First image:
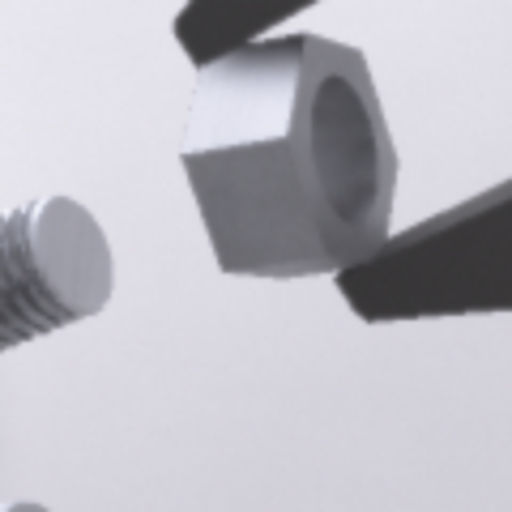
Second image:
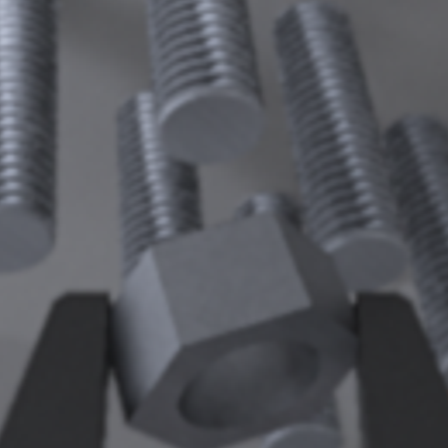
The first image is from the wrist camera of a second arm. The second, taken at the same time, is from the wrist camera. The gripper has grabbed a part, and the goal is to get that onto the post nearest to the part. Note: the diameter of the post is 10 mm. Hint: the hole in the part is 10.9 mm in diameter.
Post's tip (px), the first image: (76, 252)
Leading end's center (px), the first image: (241, 167)
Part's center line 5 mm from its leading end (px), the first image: (302, 157)
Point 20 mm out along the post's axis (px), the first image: (292, 161)
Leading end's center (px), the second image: (216, 285)
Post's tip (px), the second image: (211, 130)
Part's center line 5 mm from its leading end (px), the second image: (236, 342)
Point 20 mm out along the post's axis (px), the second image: (234, 334)
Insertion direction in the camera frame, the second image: [-0.10, -0.62, 0.78]
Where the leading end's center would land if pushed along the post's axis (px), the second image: (200, 129)
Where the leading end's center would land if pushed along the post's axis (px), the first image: (71, 239)
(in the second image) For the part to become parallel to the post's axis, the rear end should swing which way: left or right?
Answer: Left
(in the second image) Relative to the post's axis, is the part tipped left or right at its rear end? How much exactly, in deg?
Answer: 11° right
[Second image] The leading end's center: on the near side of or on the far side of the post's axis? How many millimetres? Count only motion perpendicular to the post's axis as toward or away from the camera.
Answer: 0.4 mm to the near side
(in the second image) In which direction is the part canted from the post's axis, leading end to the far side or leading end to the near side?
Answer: Near side
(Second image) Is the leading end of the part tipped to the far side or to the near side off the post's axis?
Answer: Near side
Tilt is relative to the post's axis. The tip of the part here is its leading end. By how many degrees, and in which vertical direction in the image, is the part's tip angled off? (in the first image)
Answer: 12° up
